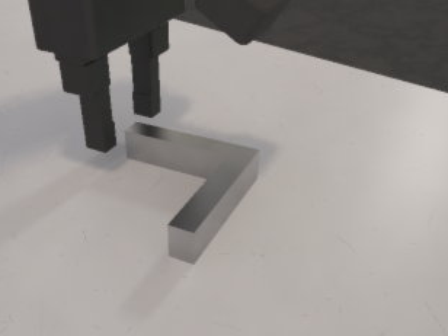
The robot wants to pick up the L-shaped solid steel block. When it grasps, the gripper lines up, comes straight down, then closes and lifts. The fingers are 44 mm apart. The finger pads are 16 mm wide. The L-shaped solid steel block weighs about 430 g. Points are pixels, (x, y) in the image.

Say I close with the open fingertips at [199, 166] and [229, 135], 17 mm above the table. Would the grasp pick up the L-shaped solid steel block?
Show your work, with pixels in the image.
Way in: clear.
The fingers overlap it by 4 mm from their tips.
Width at the pads: 14 mm
Once gripped, the pads press on it head-on.
Weight: about 430 g
Center of mass: [199, 176], 22 mm horizontally from the middle of where it's gripped
The pads can hold that.
Answer: Yes
